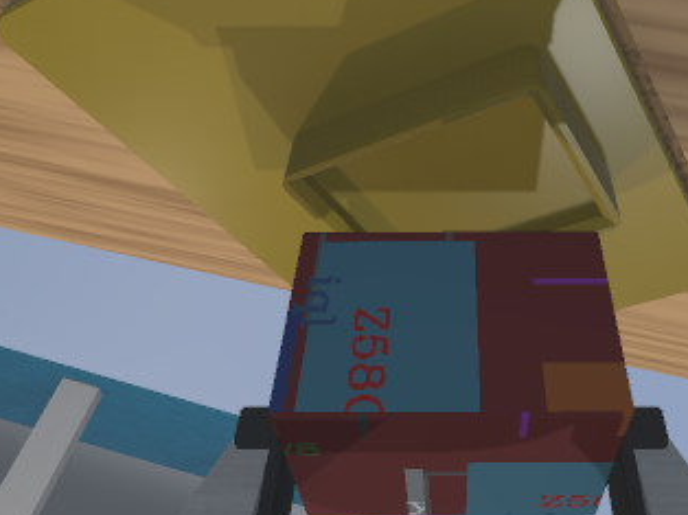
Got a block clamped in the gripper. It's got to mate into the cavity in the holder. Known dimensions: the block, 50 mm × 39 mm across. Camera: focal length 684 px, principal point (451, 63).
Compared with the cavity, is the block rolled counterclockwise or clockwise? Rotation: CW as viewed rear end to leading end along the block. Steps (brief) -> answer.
Across its leading end, its midline runs from (321, 293) to (579, 292)
Matched to the cavity, that would run from (342, 324) to (572, 257)
So it's rolled about 27° clockwise
Answer: clockwise
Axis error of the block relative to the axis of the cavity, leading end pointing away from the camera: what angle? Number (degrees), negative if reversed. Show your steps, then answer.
If it were straight, the block would be seen about 58° from end-on
It's seen about 58° from end-on
Its rear end leans 58 - 58 = 0°
Answer: 0
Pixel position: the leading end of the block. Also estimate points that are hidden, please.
(450, 293)
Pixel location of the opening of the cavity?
(456, 204)
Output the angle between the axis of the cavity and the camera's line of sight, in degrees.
51 deg
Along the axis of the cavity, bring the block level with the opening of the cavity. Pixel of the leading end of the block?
(450, 206)
